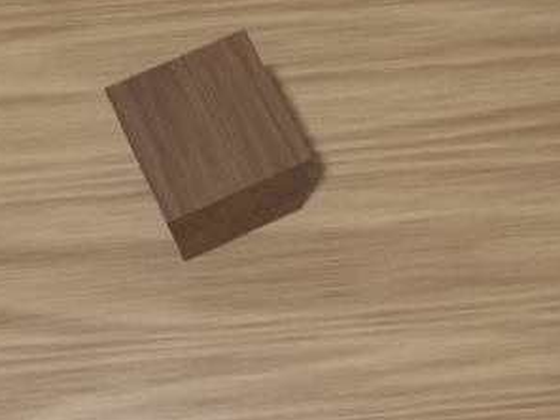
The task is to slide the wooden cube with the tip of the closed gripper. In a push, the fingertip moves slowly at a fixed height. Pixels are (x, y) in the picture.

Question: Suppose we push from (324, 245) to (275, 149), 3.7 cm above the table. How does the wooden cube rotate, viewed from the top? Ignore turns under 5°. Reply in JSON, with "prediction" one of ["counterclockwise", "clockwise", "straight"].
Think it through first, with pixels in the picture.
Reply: In the picture, it goes mostly up.
The center of mass is at (212, 154). Projected to the push's height, it's at (210, 143).
The push's line passes right of the center of mass.
Pushing up, right of the center of mass, turns it counterclockwise.
Answer: {"prediction": "counterclockwise"}
